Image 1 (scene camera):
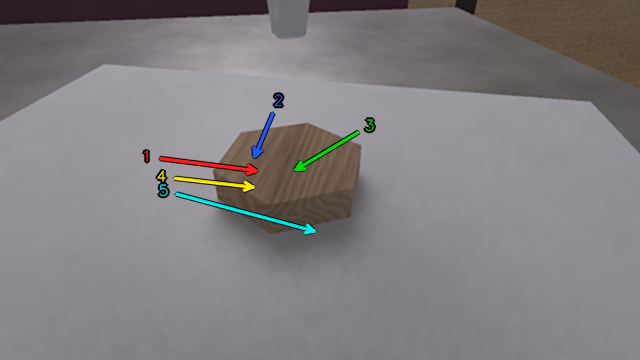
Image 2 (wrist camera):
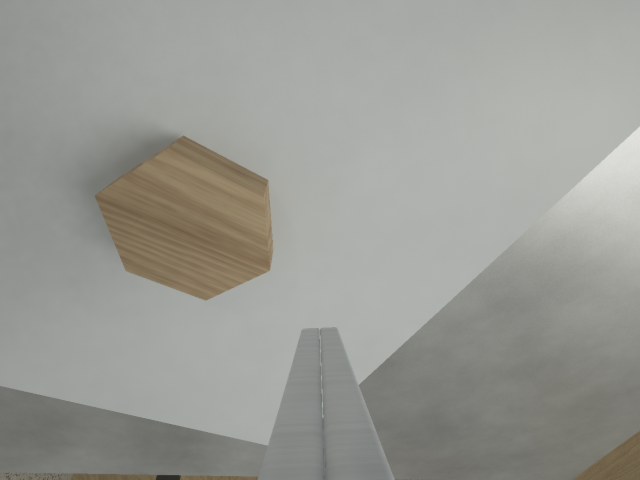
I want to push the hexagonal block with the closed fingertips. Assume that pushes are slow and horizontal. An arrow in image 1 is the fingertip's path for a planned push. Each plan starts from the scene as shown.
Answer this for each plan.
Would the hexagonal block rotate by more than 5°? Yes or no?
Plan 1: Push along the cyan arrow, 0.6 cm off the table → Yes
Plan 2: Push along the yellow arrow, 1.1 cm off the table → Yes
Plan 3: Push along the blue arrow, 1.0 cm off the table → Yes
